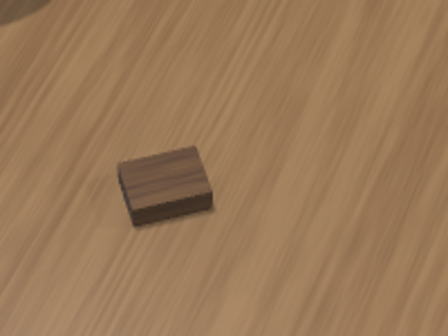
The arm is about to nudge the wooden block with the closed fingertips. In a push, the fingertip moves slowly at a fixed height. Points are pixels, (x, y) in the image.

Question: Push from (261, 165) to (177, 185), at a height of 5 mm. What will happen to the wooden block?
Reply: It slides along with almost no turn.
